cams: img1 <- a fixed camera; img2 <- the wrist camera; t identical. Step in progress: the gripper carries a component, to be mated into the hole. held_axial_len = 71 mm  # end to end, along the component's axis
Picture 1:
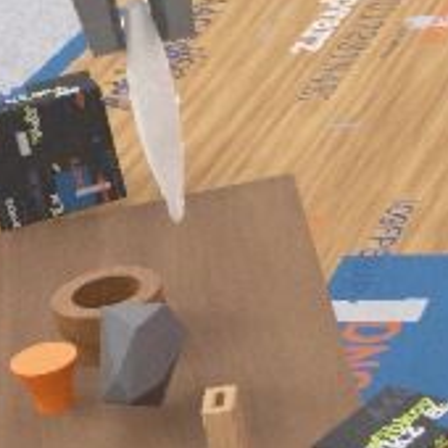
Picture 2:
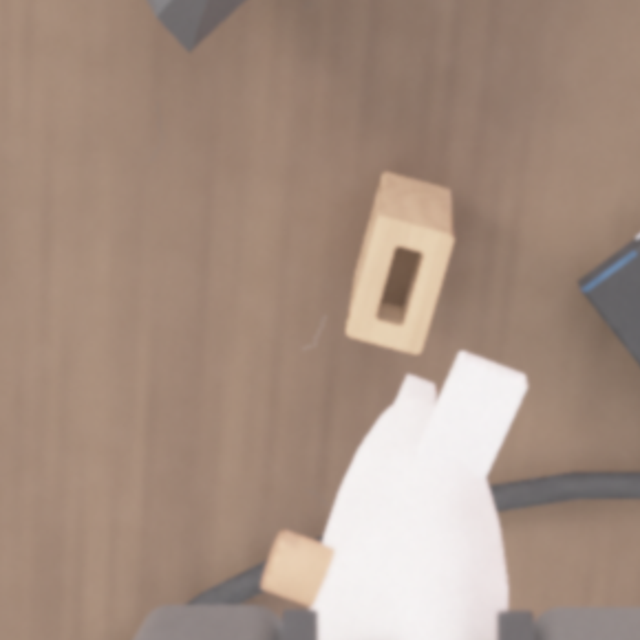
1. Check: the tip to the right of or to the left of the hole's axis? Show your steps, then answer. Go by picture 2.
Tip at x=402, y=408, hole at x=399, y=286
Gap along the axis ≈ 63.1 mm
Pushed straight in, it lands at x=408, y=246
Its miss has a component of 9.4 px to the right
Scale that way ≈ 7.83 px/mm
Offset = 9.4 / 7.83 = 1.2 mm
Final answer: right
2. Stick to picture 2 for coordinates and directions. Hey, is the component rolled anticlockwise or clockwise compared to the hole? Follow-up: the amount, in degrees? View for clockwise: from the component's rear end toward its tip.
clockwise, 7°
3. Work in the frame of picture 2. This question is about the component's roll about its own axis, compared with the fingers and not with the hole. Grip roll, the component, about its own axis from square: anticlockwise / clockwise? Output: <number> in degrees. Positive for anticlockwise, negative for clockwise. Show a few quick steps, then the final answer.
Across its tip, its midline runs from x=394, y=405 to x=410, y=411
Square in the fingers, that would run from x=394, y=408 to x=410, y=408
So it's rolled about 22° clockwise
Final answer: -22
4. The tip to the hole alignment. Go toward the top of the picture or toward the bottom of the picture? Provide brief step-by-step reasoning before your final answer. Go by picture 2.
Tip at x=402, y=408, hole at x=399, y=286
Gap along the axis ≈ 63.1 mm
Pushed straight in, it lands at x=408, y=246
Its miss has a component of 39.8 px toward the top of the picture
Scale that way ≈ 7.6 px/mm
Offset = 39.8 / 7.6 = 5.2 mm
Final answer: down
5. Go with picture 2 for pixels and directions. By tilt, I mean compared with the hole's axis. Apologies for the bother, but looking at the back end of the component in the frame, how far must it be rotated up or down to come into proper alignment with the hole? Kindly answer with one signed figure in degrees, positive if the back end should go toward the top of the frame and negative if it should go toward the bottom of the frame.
+2°
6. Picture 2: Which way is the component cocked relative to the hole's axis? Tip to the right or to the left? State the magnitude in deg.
left, 1°
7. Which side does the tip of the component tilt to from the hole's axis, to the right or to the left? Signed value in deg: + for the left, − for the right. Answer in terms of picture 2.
1
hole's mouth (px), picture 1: x=218, y=399
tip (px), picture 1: x=179, y=218
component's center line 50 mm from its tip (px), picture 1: x=147, y=69
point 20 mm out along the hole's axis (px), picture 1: x=206, y=346
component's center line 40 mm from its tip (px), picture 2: x=405, y=609
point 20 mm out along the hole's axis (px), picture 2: x=396, y=330
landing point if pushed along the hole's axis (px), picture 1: x=219, y=391
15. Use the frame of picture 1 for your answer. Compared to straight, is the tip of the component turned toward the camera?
No
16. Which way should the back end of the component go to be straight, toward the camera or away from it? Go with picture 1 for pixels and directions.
Away from the camera, by 2°.
